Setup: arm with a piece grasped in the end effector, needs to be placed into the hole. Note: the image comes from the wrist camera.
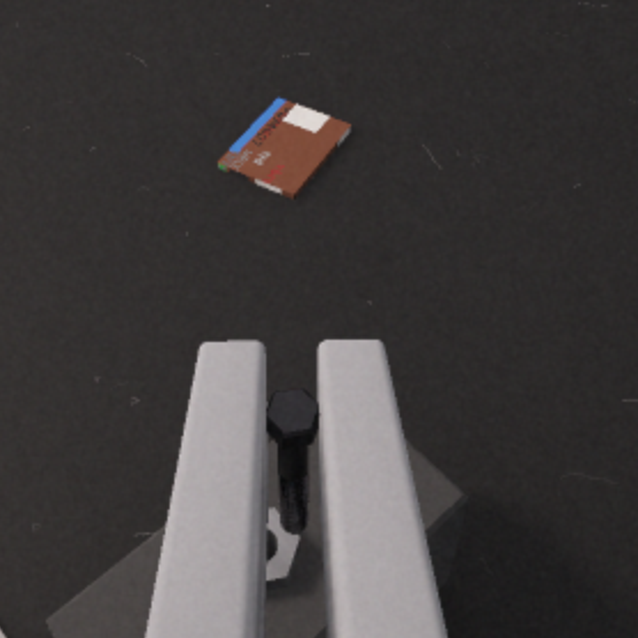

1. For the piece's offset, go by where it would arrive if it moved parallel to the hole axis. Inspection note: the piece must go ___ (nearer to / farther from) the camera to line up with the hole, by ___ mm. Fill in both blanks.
Farther from, 0.7 mm
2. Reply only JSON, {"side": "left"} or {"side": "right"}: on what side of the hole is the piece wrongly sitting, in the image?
{"side": "right"}
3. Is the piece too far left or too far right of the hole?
right
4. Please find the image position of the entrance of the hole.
(260, 545)
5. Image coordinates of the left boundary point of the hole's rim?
(242, 546)
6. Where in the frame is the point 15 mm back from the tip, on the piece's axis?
(293, 467)
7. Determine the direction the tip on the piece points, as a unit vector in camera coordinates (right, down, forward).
[0.01, 0.74, 0.67]
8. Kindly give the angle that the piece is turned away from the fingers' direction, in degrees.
64.0
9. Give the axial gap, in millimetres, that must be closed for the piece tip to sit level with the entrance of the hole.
8.5 mm
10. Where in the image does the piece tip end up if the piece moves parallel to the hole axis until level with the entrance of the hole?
(294, 548)
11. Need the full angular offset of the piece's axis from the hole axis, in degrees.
0.2
